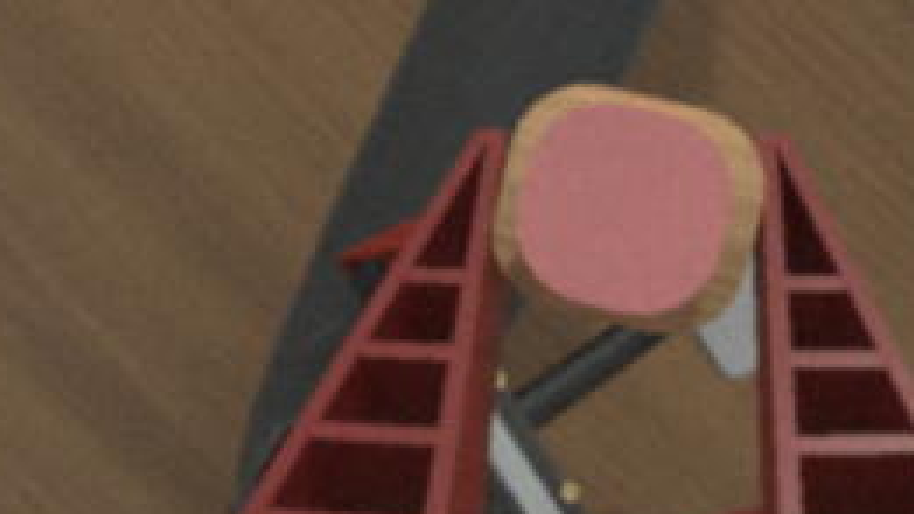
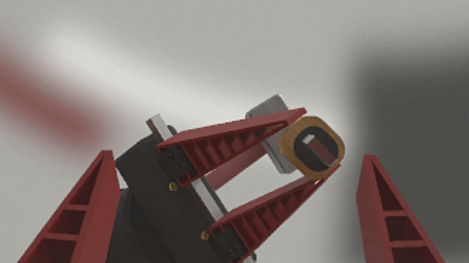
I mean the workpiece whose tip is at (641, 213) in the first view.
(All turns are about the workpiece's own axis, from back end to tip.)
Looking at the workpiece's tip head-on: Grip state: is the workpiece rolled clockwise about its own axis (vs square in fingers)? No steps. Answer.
No
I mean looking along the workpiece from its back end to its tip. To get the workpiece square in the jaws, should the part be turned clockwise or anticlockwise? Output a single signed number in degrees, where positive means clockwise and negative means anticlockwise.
-12
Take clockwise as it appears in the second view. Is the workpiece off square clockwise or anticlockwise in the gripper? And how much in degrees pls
Anticlockwise, 12°
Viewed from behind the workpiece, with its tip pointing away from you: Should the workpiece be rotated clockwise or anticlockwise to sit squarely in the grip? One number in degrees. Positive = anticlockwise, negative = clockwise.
+12
